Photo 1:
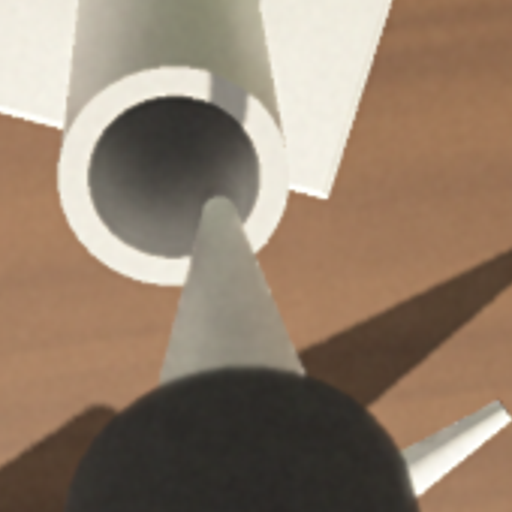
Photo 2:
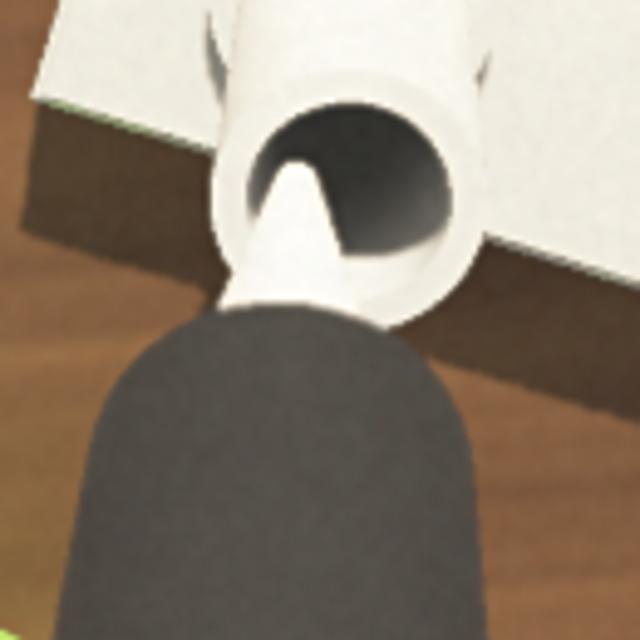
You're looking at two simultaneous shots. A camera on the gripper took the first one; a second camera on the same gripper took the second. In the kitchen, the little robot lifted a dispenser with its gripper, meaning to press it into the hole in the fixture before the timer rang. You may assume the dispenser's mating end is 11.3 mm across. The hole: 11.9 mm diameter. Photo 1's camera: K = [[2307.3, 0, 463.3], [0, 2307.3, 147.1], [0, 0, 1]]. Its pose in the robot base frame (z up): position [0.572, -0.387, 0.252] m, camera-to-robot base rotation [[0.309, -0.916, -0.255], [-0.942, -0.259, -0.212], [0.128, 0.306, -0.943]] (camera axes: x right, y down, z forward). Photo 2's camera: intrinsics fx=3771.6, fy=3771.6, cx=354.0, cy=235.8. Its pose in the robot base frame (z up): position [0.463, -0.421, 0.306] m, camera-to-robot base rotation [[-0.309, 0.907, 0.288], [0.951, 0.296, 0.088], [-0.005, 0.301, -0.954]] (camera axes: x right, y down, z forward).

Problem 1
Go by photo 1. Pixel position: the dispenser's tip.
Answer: (219, 212)
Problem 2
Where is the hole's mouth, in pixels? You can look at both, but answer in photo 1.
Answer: (174, 177)
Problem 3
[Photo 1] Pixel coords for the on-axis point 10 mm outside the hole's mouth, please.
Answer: (176, 227)
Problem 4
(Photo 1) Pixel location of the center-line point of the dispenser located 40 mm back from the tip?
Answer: (237, 469)
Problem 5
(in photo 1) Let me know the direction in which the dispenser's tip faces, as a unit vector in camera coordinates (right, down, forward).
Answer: [-0.12, -0.31, 0.94]
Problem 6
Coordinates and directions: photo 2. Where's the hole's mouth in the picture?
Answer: (348, 201)
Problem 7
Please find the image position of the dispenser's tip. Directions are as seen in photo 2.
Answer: (296, 183)
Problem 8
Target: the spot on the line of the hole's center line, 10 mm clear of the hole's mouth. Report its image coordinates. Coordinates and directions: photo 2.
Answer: (347, 254)
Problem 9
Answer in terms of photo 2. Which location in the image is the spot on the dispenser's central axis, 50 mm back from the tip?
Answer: (278, 512)
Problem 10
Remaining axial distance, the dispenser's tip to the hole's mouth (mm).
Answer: 2.5 mm
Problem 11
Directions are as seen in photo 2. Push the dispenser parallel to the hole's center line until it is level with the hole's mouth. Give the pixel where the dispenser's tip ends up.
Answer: (297, 170)
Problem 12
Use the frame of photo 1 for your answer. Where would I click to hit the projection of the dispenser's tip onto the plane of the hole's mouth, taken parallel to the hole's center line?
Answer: (218, 200)
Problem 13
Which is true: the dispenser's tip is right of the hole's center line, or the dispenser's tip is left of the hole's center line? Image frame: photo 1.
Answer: Right
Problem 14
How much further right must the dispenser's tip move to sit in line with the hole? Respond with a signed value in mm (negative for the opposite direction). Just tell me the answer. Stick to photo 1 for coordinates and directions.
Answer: -2.9
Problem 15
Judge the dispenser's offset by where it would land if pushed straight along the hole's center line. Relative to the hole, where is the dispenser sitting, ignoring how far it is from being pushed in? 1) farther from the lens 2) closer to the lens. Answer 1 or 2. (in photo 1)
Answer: 1
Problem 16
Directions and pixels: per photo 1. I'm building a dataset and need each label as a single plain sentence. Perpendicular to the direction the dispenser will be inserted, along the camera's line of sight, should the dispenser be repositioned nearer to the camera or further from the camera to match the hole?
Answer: It should be repositioned nearer to the camera.
